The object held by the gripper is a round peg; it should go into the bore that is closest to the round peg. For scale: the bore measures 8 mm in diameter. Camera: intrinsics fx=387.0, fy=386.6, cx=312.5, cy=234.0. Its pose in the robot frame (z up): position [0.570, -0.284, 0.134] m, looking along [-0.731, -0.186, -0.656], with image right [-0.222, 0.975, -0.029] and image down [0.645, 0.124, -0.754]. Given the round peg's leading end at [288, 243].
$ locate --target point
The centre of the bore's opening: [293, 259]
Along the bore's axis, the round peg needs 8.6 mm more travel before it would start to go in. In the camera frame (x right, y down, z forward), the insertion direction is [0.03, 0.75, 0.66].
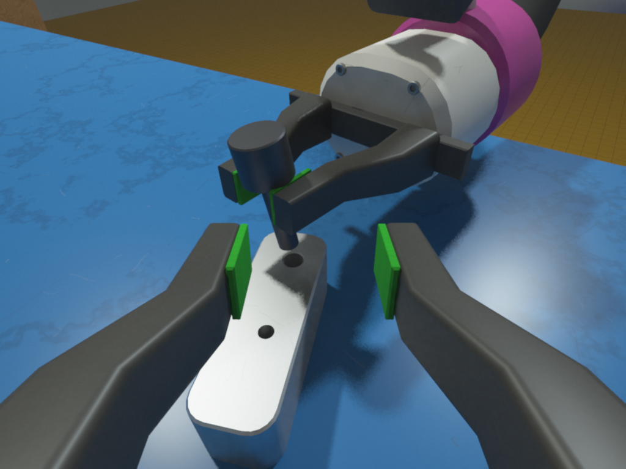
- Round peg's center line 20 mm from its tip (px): [276, 202]
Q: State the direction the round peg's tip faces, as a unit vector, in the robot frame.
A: [-0.06, 0.13, -0.99]
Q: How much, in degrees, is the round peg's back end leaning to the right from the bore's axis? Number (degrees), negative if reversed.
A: -8
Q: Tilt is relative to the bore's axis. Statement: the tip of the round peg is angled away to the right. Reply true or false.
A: true
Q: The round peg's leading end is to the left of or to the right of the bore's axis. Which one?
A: Left
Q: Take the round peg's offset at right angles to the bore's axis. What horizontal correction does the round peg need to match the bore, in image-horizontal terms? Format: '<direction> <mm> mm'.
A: right 1.1 mm
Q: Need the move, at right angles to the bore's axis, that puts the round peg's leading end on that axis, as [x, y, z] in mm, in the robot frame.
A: [-0.3, 1.1, 0.0]
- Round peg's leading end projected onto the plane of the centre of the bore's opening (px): [290, 259]
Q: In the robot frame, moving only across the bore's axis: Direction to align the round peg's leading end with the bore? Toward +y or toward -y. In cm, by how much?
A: 0.11 cm +y
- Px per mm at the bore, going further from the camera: 1.8
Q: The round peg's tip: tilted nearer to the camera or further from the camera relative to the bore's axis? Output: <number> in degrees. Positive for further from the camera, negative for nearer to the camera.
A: +1
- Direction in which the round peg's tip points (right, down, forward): [0.17, 0.73, 0.66]
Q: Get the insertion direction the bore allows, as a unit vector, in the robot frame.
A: [0.00, 0.00, -1.00]
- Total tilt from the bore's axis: 8°
